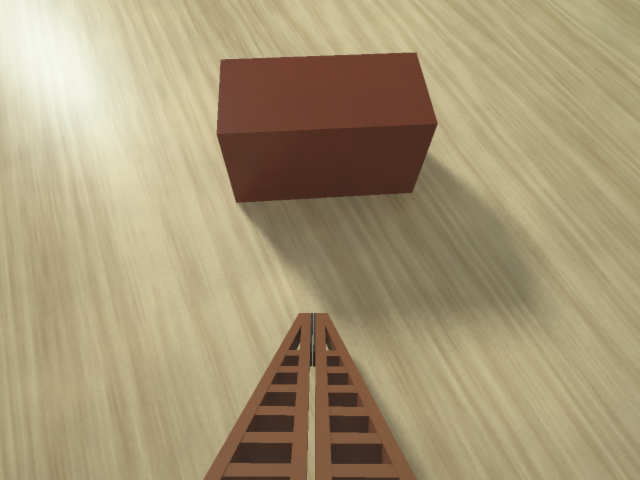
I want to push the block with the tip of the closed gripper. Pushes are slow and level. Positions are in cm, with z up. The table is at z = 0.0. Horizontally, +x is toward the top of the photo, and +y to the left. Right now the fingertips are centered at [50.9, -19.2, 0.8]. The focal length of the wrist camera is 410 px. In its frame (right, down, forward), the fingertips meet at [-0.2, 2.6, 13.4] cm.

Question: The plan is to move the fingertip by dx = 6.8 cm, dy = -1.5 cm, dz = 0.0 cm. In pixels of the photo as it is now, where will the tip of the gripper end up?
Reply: [350, 158]

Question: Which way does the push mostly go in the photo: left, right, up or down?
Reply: up

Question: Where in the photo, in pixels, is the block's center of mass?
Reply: [322, 130]

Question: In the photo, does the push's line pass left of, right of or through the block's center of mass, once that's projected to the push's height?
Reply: Right of it

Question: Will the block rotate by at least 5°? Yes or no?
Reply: Yes
